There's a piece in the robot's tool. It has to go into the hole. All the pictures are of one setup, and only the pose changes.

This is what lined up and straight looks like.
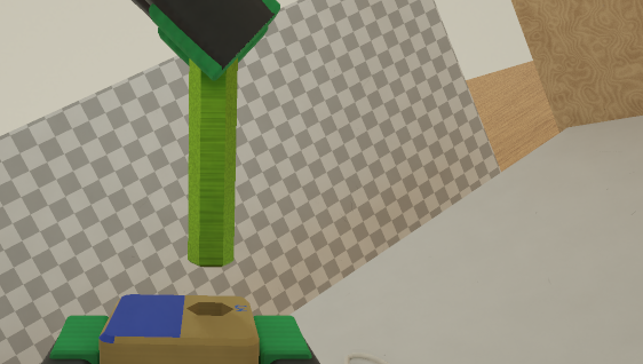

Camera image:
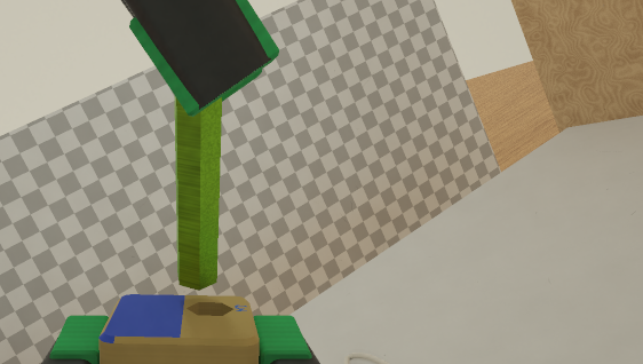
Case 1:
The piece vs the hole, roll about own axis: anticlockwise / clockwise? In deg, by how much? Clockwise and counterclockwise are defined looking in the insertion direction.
23 degrees clockwise
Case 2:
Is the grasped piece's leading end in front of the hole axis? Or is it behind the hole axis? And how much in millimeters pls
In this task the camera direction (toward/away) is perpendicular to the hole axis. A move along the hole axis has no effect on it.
6.4 mm behind
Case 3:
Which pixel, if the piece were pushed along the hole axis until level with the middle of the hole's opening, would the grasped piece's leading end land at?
(196, 298)

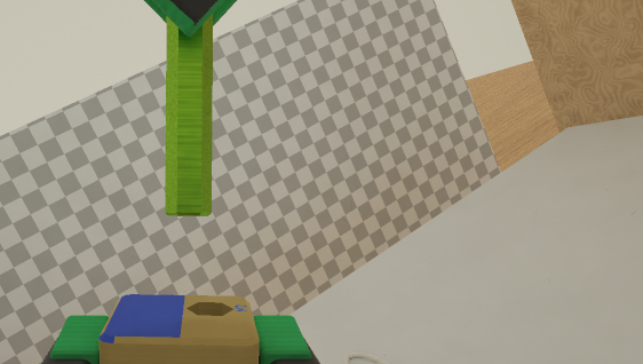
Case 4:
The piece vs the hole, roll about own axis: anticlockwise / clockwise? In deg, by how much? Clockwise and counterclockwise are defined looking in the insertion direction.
4 degrees anticlockwise
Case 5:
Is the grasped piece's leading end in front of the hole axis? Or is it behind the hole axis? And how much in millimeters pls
0.2 mm in front
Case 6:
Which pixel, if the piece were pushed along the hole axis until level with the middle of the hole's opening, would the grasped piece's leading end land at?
(187, 308)

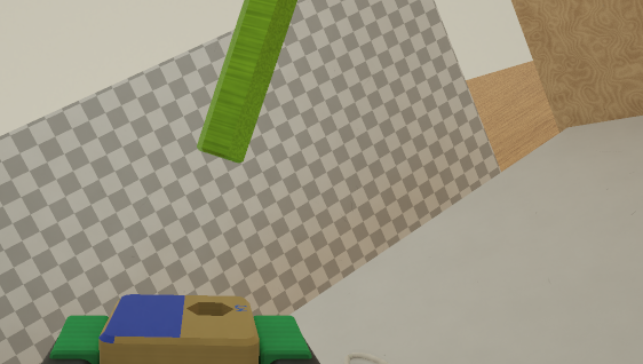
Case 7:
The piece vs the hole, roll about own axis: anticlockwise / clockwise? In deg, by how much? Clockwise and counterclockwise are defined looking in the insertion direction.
18 degrees clockwise
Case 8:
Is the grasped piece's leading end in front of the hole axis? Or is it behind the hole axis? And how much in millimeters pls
7.9 mm in front
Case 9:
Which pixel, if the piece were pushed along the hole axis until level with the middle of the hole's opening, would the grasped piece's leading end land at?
(216, 322)

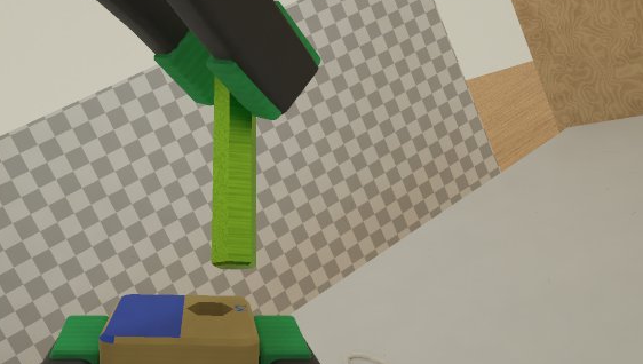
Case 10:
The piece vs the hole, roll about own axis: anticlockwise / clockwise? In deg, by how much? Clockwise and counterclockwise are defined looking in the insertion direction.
12 degrees anticlockwise
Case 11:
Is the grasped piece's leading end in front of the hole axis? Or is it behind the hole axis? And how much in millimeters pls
1.7 mm in front
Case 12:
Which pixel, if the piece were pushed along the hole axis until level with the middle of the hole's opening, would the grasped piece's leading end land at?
(232, 312)

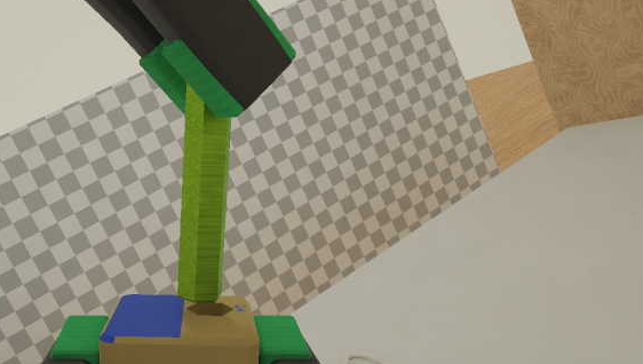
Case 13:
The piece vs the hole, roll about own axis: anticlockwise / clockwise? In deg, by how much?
18 degrees anticlockwise
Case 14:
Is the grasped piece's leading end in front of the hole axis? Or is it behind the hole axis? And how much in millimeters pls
2.1 mm in front
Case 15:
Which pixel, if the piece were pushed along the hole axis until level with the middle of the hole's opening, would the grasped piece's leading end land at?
(199, 311)

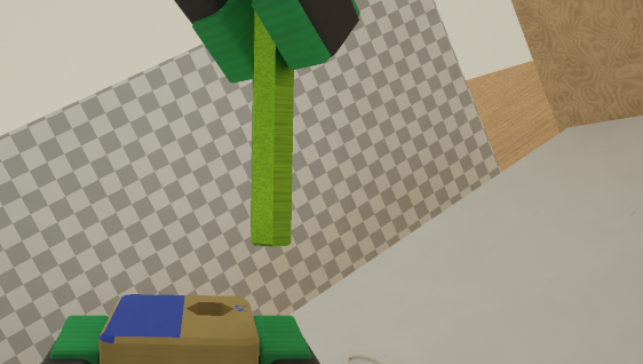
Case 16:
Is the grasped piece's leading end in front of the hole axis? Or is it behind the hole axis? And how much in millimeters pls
6.5 mm behind
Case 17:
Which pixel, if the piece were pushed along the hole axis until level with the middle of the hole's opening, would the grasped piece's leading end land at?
(268, 301)

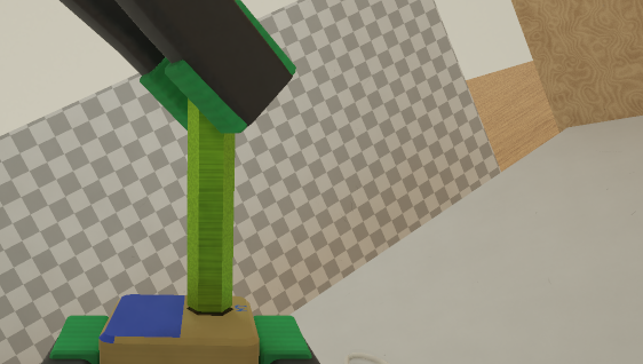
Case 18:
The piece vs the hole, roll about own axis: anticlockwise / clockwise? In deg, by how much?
0 degrees
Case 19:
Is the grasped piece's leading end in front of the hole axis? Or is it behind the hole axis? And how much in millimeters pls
0.0 mm
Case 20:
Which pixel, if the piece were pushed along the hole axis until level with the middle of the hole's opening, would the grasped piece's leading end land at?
(209, 308)
